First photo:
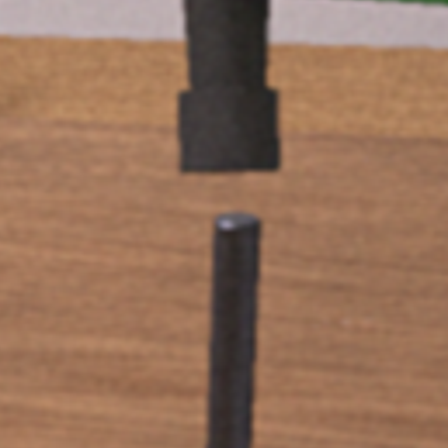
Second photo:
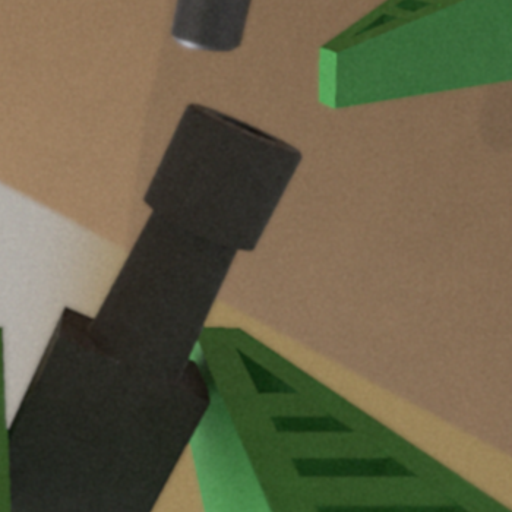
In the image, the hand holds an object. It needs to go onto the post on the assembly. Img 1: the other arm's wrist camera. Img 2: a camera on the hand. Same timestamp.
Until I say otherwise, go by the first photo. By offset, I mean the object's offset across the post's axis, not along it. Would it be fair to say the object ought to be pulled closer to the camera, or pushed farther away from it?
pushed

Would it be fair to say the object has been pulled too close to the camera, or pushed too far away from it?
pulled

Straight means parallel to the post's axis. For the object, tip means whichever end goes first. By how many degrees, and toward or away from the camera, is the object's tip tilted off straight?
16 degrees, toward the camera.

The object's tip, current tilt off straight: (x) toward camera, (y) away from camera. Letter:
x

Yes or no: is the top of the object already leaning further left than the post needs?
yes

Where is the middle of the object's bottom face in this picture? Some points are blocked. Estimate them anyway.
(229, 172)

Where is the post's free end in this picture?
(237, 217)

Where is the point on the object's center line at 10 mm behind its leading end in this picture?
(227, 77)

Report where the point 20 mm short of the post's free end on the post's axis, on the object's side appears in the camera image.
(244, 38)

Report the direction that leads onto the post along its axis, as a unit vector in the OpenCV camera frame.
[0.04, 0.96, 0.29]

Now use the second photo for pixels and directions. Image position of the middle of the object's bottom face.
(245, 127)

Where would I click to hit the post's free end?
(204, 43)

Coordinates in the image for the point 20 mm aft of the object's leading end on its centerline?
(140, 338)

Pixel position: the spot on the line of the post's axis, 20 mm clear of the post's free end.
(151, 287)

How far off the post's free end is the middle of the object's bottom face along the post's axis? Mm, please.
7 mm

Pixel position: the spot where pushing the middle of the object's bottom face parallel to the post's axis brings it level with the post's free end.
(268, 36)

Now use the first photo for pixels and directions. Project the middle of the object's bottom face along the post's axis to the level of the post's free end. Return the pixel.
(227, 239)

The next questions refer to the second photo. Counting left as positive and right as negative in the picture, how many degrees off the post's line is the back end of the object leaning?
13°

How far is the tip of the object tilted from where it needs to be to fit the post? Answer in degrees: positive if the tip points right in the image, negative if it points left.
+13°
